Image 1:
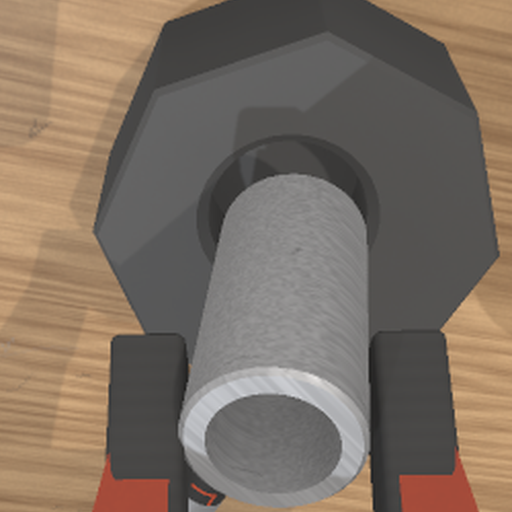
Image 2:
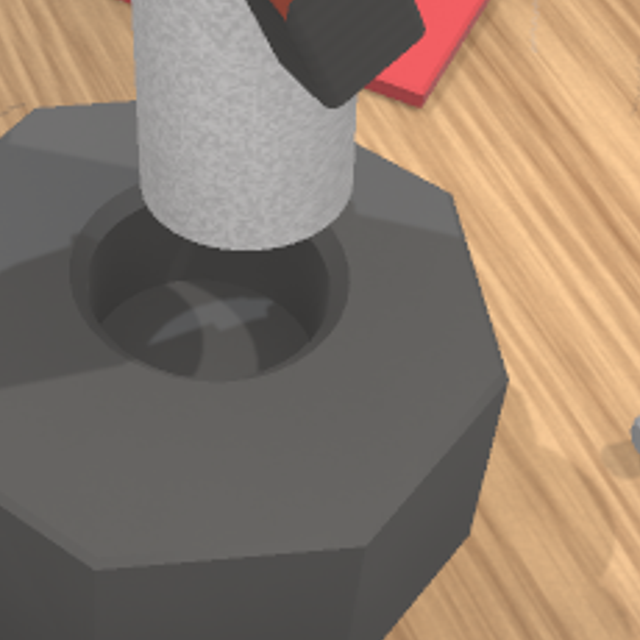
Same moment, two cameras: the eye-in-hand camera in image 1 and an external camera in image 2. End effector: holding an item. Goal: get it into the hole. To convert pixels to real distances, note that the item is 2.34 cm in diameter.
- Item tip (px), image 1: (293, 241)
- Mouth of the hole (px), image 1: (288, 222)
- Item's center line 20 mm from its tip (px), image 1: (286, 315)
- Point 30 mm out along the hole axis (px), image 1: (298, 326)
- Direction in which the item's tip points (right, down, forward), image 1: [0.09, -0.67, 0.73]
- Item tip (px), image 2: (246, 178)
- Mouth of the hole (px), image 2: (209, 272)
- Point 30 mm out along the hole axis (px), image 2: (222, 80)
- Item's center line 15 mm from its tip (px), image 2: (246, 70)
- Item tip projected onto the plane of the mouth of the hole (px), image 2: (239, 257)
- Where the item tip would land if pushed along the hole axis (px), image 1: (289, 200)

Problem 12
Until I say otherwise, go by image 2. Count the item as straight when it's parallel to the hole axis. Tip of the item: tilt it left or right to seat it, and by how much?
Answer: Left by 4°

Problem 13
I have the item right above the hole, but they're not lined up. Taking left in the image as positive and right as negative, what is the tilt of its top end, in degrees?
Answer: 4°

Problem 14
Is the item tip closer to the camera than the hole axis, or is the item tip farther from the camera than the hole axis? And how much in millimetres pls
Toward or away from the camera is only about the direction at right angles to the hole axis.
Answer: 2.5 mm farther

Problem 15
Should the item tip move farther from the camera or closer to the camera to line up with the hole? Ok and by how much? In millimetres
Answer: 2.5 mm closer

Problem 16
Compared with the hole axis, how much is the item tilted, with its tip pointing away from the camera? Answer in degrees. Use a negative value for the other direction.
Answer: -5

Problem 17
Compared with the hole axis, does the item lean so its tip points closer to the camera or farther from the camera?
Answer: Closer
